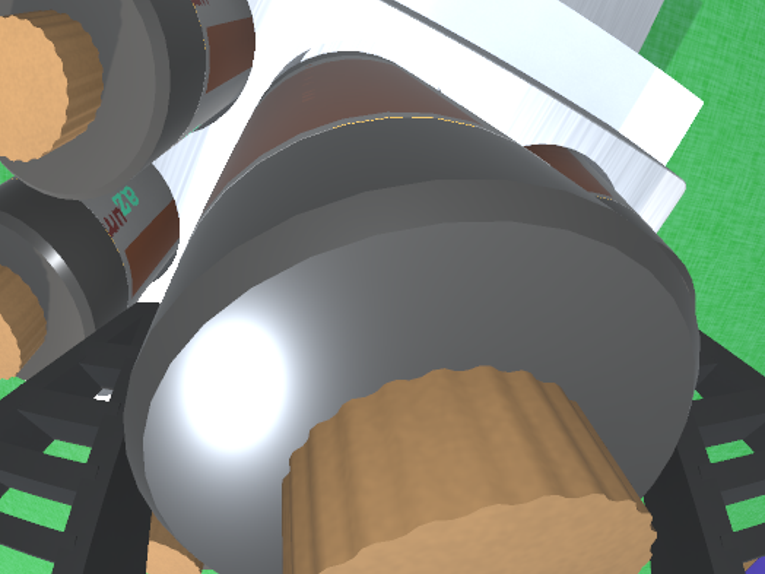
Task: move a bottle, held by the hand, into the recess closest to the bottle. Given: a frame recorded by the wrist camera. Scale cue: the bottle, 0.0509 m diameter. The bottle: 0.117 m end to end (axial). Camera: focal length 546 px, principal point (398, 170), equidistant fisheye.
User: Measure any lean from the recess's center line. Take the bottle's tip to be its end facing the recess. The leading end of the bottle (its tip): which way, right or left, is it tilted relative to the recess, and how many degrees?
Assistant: Left, 8°
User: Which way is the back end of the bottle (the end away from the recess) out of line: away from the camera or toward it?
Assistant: Toward it
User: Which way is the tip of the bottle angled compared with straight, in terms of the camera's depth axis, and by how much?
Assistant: Away from the camera, 5°
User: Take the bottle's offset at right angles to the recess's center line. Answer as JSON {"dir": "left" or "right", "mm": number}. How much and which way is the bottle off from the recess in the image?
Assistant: {"dir": "left", "mm": 1}
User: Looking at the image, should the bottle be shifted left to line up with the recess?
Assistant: No
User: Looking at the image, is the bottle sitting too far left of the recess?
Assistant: Yes
